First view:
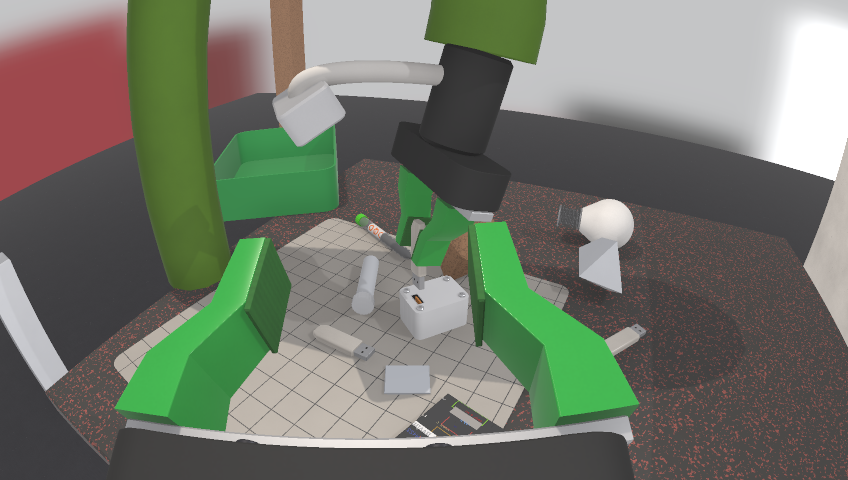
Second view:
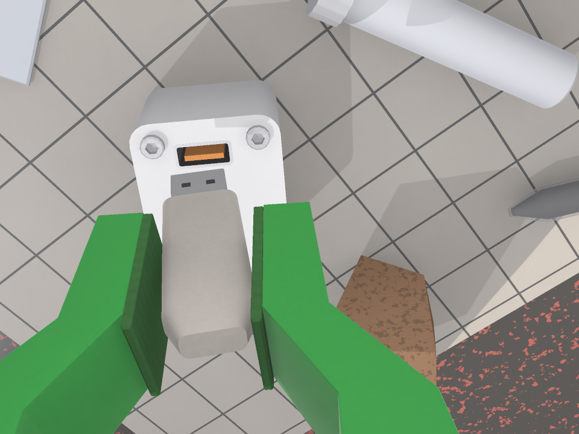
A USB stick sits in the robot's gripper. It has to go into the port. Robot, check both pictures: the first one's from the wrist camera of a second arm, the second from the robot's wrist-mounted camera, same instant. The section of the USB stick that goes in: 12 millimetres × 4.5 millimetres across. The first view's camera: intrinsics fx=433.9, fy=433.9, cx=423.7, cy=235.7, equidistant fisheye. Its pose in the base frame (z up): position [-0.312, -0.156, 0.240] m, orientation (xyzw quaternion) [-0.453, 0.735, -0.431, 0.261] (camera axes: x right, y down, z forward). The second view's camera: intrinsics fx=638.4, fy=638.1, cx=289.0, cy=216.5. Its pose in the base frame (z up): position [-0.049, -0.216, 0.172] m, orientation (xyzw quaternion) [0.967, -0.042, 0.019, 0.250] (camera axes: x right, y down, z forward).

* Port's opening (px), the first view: (417, 299)
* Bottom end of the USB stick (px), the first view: (418, 286)
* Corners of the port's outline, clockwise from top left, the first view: (411, 295), (416, 294), (423, 302), (418, 304)
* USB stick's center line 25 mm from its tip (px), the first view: (418, 257)
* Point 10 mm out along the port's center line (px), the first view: (417, 289)
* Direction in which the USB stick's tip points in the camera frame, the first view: [-0.01, 0.92, 0.39]
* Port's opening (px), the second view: (203, 154)
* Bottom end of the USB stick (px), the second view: (198, 180)
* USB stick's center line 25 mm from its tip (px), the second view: (204, 240)
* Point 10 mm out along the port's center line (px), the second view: (200, 172)
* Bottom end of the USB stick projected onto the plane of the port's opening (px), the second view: (202, 157)
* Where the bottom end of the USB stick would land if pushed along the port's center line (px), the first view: (418, 299)
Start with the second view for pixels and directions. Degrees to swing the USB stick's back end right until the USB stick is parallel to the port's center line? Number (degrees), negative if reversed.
-6
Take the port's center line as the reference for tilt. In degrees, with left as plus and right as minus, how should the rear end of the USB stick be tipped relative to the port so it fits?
+6°
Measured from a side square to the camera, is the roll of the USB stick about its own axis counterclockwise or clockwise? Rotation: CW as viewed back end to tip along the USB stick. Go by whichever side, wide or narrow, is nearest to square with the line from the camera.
Counterclockwise
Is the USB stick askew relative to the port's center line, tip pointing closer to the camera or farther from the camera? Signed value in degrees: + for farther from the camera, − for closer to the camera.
-2
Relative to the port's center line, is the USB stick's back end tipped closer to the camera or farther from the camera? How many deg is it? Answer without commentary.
2 degrees farther
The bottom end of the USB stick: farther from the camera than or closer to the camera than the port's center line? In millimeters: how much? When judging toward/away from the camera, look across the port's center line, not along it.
1 mm farther
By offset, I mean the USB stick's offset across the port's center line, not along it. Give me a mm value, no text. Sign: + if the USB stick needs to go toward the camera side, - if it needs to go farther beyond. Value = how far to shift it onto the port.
1
